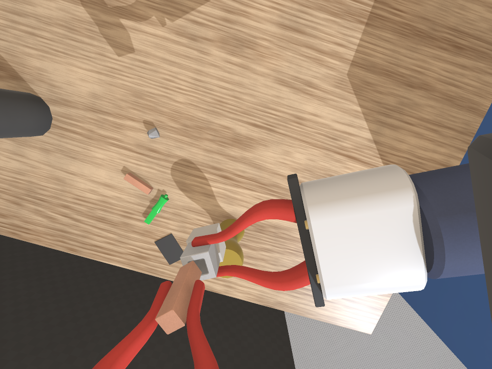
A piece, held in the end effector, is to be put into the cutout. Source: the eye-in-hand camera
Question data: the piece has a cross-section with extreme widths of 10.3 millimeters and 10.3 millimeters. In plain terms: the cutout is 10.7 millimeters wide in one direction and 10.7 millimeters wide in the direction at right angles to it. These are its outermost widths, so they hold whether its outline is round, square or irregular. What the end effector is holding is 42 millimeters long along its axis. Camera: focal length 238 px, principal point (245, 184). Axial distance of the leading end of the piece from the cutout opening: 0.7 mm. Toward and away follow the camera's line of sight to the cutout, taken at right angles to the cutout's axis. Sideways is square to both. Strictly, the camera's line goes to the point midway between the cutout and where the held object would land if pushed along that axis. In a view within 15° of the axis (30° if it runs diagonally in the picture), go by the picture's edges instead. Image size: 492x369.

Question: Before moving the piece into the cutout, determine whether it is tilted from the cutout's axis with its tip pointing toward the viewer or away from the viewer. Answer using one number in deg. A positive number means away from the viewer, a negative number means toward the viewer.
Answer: -1
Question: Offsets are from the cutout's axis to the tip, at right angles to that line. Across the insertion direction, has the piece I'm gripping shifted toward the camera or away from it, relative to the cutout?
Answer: It has shifted away from the camera.
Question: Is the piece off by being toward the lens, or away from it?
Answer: Away from the lens, 3 mm.
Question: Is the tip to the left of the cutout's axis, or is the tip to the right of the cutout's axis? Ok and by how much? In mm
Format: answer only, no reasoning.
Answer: 4 mm left
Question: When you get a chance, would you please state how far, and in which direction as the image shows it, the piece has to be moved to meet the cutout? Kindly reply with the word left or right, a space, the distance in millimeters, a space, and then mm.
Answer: right 4 mm
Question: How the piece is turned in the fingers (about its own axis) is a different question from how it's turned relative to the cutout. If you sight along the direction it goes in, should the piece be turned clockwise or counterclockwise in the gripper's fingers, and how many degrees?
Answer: Clockwise, 28 degrees
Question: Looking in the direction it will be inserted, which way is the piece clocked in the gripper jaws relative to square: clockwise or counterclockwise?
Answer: Counterclockwise
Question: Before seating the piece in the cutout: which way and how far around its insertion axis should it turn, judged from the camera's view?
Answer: clockwise 17°
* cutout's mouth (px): (198, 267)
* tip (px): (191, 270)
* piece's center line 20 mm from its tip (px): (182, 291)
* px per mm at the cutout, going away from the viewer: 1.4
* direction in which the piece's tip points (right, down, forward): [0.01, -0.23, 0.97]
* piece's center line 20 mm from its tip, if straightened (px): (182, 290)
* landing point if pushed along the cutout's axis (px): (191, 269)
